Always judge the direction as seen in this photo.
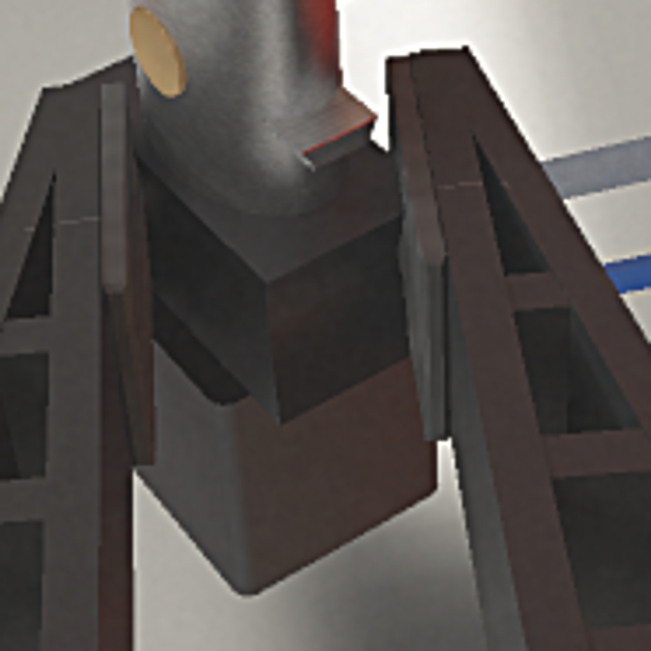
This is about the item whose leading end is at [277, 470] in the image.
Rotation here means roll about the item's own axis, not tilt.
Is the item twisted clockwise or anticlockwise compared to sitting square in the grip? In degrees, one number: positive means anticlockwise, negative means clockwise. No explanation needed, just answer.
30.2
